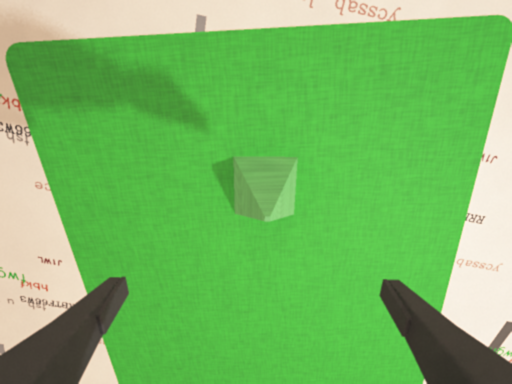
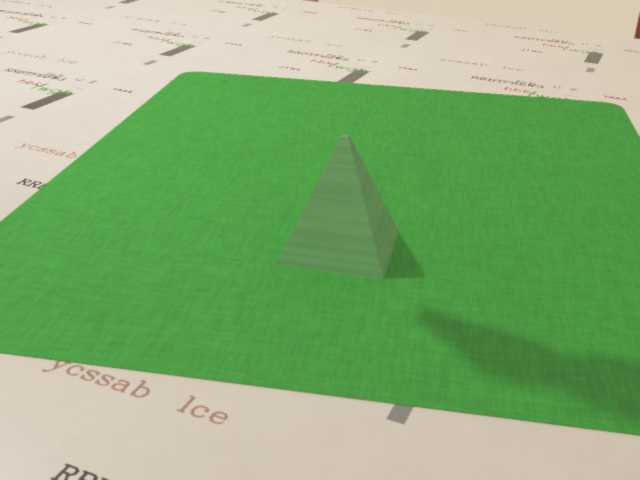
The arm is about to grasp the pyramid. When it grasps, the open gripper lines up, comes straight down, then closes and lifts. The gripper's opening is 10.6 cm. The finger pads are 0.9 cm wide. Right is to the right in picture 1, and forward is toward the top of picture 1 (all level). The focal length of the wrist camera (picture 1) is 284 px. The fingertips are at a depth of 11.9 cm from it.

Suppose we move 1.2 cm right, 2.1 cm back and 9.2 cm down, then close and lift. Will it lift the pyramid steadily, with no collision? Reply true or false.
false

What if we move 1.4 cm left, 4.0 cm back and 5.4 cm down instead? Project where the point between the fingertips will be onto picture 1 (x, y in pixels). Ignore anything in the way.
[233, 278]

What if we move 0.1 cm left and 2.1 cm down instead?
[253, 256]
